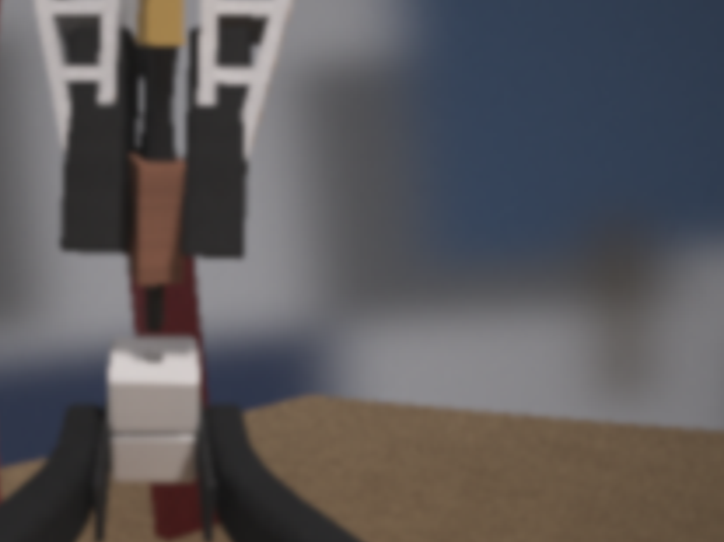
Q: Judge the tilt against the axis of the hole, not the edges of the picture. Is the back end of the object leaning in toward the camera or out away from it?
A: away

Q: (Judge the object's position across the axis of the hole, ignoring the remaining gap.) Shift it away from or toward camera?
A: Away

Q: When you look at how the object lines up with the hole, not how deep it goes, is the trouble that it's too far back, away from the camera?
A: No
